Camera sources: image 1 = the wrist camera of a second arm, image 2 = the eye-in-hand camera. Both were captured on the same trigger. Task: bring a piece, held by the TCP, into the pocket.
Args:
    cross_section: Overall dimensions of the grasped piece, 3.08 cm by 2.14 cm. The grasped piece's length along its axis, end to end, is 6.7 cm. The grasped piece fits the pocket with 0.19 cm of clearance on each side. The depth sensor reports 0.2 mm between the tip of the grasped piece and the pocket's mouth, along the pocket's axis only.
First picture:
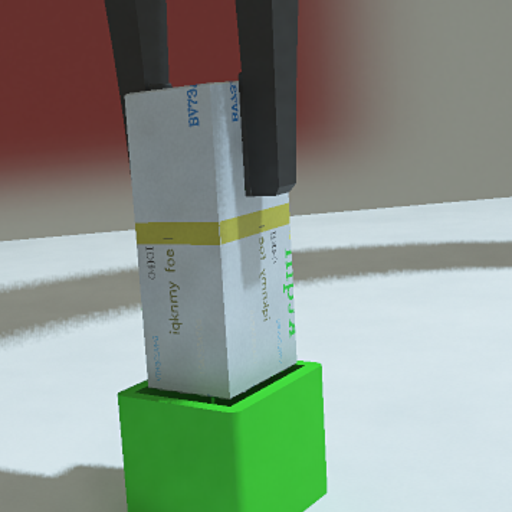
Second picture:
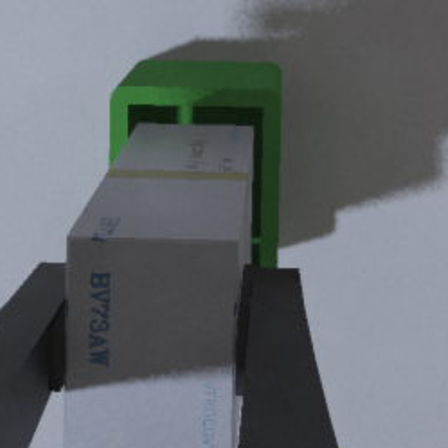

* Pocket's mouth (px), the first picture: (220, 378)
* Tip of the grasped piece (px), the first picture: (223, 376)
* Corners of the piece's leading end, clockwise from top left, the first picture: (150, 388), (219, 356), (294, 364), (229, 399)
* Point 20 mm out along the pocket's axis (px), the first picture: (215, 294)
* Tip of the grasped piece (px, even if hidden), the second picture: (194, 206)
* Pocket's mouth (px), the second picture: (193, 197)
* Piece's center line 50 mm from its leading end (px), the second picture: (164, 310)
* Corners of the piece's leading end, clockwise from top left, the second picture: (140, 125), (251, 127), (247, 287), (137, 284)
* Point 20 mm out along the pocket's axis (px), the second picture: (183, 231)
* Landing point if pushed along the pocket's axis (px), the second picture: (194, 206)
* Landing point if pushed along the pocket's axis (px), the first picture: (223, 376)
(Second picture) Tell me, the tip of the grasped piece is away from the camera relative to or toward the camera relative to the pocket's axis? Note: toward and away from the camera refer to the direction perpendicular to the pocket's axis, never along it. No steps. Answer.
Away
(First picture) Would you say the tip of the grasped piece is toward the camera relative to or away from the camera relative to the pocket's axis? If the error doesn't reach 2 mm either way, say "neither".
neither
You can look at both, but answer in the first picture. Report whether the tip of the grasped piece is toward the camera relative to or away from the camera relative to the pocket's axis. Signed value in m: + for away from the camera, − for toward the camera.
0.0014
